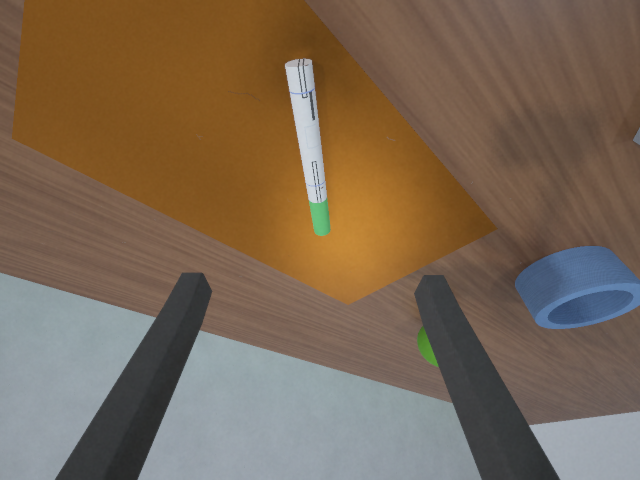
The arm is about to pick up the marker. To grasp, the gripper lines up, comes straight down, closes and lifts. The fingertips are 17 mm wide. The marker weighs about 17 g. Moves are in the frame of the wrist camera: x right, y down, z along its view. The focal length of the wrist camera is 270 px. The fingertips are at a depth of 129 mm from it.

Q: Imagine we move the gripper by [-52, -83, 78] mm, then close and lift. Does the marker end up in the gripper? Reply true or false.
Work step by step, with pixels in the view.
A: Open fingertips: [181, 157] and [313, 160]
Their height above the table: 7 mm
Way in: a finger hits the marker at [313, 176].
Answer: false

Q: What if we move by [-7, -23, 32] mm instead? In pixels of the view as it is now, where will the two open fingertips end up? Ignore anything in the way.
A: [218, 235] and [386, 238]

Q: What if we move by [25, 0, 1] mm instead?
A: [262, 283] and [469, 285]
